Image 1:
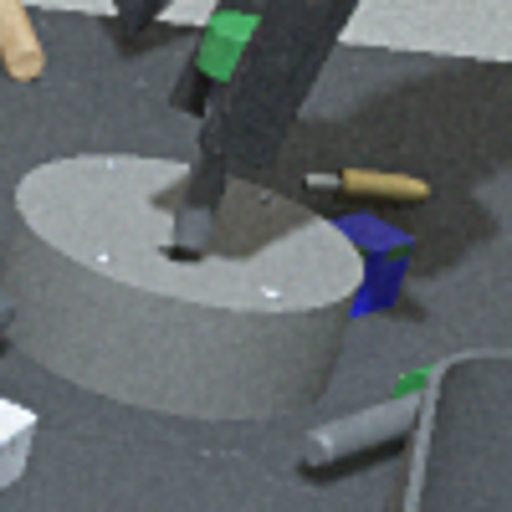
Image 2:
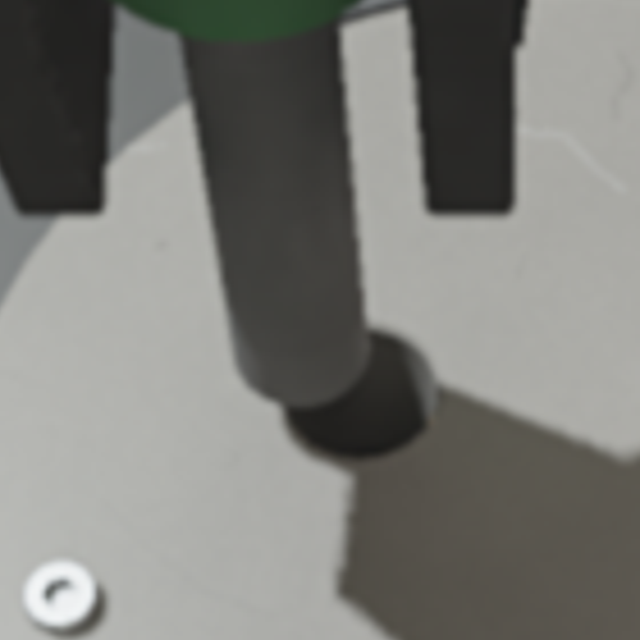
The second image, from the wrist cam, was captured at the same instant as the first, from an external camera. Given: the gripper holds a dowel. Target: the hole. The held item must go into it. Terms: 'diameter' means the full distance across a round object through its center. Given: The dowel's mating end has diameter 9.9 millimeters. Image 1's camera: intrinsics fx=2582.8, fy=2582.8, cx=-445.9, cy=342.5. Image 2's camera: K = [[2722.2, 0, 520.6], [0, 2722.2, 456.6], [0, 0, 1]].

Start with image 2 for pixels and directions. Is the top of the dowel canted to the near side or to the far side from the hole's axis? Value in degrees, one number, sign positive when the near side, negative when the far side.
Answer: 0

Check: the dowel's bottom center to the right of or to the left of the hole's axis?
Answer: left

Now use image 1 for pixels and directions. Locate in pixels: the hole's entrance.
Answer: (179, 253)

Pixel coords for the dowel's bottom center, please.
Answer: (188, 245)

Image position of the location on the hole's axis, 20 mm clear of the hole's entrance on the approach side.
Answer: (199, 182)

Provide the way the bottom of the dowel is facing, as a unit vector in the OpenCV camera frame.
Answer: [-0.14, 0.88, 0.46]

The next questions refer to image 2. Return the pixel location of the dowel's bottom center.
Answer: (302, 359)

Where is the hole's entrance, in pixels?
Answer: (360, 389)

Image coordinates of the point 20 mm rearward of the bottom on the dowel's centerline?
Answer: (281, 196)

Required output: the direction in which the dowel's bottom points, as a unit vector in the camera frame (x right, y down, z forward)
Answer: [0.00, 0.51, 0.86]

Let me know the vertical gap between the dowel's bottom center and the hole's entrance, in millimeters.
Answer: 4.3 mm

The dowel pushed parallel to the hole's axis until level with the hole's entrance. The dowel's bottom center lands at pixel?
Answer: (306, 391)

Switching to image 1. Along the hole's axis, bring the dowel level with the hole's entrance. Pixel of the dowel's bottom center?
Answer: (184, 260)

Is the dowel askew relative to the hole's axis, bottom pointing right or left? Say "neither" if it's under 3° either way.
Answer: neither
